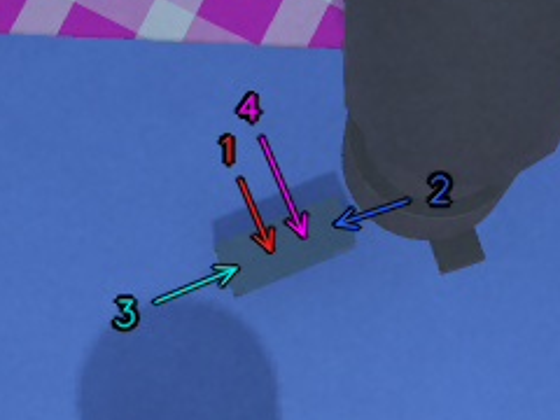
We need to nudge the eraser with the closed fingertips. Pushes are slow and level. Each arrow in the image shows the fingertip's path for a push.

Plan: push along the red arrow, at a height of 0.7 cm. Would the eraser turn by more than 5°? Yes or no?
Yes

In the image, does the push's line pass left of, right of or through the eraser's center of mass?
Left of it

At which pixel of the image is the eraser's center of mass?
(284, 246)

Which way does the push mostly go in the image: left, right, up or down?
down
